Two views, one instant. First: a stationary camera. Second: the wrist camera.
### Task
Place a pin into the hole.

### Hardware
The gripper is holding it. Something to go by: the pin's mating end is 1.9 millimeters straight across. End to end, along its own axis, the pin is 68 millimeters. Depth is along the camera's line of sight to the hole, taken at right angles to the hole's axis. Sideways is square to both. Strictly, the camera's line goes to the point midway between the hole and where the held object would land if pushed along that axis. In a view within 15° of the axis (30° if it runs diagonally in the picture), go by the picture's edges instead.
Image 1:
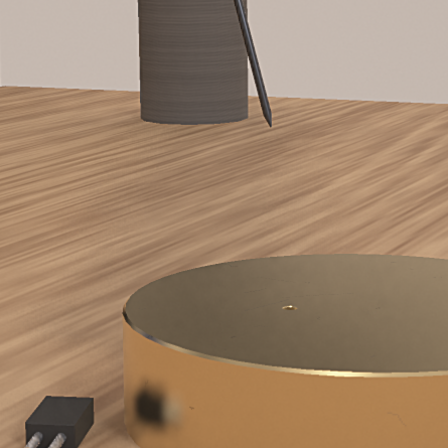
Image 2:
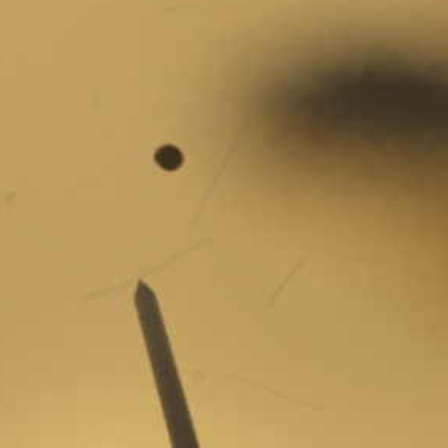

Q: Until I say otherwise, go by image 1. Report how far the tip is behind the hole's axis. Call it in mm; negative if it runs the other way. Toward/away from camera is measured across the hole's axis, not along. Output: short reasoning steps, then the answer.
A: Image 1: tip at (270,127), hole at (290,308)
Image 2: tip at (140,280), hole at (169,158)
Let g be the gap along the axis, d the offset away from image 1's camera, and s the offset to the right in image 1
s ≈ -4.3 mm
In image 1 it looks 40.2 mm out along the axis: 0.97 g + 0.25 d = 40.2
In image 2 it looks 3.6 mm across the axis (right is positive): 0.75 d - 0.66 s = 3.6
Solving: g = 41.2 mm, d = 1.0 mm
=> 1.0
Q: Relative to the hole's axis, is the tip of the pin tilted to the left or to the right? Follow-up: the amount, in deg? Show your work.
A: Tip at (270,127)
20 mm back along its center line: (248,41)
If it were straight, that would be at (270,37)
The difference has a component of 22.5 px to the left
At about 4.5 px/mm, that's 22.5 / 4.5 = 5.0 mm
Its tail end leans asin(5.0 / 20) = 14° that way, so its tip points to the right
=> right, 14°
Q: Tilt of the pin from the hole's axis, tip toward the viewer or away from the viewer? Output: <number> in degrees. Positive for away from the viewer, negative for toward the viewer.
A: -15
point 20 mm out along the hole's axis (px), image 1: (290,221)
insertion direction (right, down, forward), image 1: [0.01, 0.99, 0.17]
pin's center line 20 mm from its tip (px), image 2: (178,420)
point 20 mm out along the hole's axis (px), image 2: (135,208)
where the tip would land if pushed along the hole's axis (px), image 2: (208,159)
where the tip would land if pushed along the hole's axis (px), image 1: (271,306)
